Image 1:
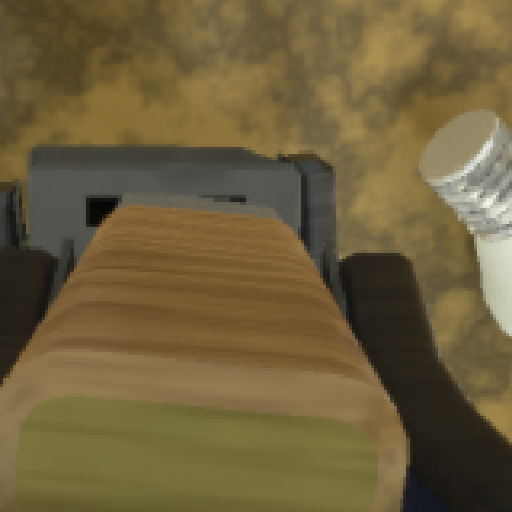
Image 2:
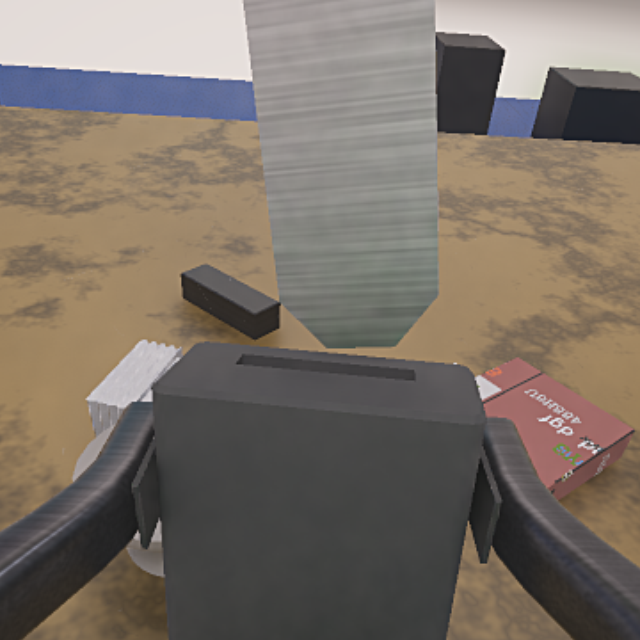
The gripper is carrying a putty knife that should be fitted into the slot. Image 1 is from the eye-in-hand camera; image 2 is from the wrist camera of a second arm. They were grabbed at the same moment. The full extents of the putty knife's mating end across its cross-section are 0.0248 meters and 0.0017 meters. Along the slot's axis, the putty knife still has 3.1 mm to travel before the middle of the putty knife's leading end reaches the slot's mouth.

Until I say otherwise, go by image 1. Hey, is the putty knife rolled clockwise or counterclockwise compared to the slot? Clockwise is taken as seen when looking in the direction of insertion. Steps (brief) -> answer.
Across its tip, its midline runs from [167, 196] to [231, 203]
Matched to the slot, that would run from [167, 199] to [231, 200]
So it's rolled about 5° clockwise
Final answer: Clockwise
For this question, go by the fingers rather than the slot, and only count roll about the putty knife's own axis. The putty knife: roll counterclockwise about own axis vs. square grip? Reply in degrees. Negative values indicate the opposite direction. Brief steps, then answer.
Across its tip, its midline runs from [167, 196] to [231, 203]
Square in the fingers, that would run from [167, 199] to [231, 200]
So it's rolled about 5° clockwise
Final answer: -5
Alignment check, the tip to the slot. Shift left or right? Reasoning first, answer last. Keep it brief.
Tip at [199, 200], slot at [167, 212]
Gap along the axis ≈ 3.1 mm
Pushed straight in, it lands at [196, 198]
Its miss has a component of 29.8 px right
Scale that way ≈ 5.68 px/mm
Offset = 29.8 / 5.68 = 5.2 mm
Final answer: Left
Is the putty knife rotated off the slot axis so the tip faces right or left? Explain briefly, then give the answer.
Tip at [199, 200]
50 mm back along its center line: [198, 246]
If it were straight, that would be at [255, 242]
The difference has a component of 55.8 px left
At about 7.64 px/mm, that's 55.8 / 7.64 = 7.3 mm
Its back end leans asin(7.3 / 50) = 8° that way, so its tip points right
Final answer: Right
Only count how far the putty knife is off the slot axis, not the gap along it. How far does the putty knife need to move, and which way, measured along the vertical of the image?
2.4 mm toward the bottom
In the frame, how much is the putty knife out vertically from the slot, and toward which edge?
2.4 mm, toward the top edge
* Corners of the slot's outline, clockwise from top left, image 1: [85, 197], [246, 197], [246, 226], [85, 227]
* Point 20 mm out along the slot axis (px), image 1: [182, 227]
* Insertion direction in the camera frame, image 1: [-0.17, -0.19, 0.97]
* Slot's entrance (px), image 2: [326, 367]
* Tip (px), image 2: [361, 347]
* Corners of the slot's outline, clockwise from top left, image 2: [243, 354], [414, 369], [415, 380], [235, 364]
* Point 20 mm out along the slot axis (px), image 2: [333, 237]
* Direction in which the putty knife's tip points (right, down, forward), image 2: [0.09, 0.90, 0.42]
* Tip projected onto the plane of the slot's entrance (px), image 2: [359, 365]
